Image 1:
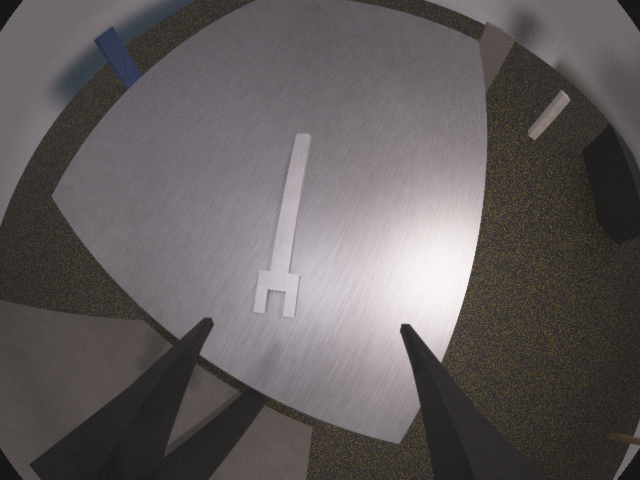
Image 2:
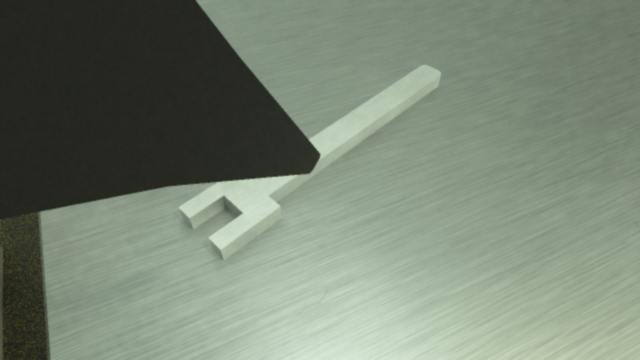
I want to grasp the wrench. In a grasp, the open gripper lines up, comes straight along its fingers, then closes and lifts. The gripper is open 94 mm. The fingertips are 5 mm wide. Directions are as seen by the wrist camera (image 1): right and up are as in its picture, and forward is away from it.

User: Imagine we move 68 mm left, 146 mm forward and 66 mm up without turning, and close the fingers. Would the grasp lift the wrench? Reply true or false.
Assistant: false
